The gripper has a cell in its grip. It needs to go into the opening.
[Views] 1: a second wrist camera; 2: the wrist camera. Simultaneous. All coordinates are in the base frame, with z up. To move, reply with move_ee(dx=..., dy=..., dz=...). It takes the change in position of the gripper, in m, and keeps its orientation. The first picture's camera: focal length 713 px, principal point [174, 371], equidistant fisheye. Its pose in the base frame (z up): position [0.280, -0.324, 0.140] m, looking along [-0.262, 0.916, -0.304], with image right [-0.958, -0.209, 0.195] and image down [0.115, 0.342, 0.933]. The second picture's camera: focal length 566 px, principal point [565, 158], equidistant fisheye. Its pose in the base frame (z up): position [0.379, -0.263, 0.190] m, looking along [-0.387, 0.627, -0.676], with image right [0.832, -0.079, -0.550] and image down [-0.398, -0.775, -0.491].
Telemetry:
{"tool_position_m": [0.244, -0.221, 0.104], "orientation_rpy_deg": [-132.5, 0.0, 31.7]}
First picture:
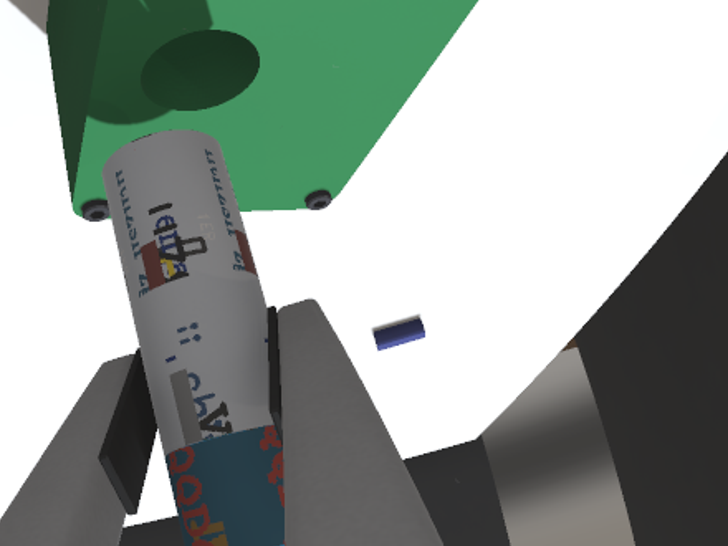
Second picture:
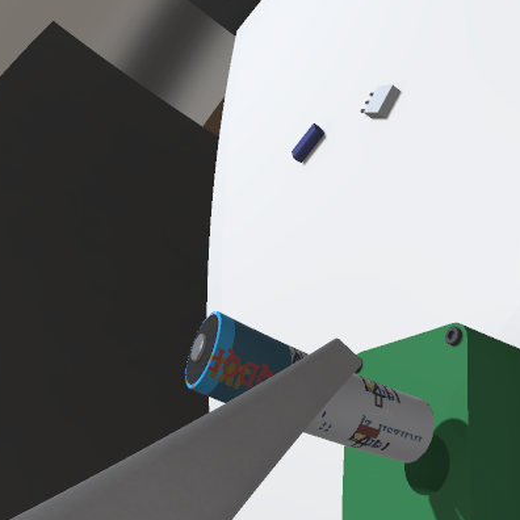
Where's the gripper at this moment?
[0.244, -0.221, 0.104]
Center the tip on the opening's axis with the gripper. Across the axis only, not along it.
move_ee(dx=-0.008, dy=-0.008, dz=0.000)
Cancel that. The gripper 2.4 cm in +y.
move_ee(dx=0.000, dy=0.024, dz=0.000)
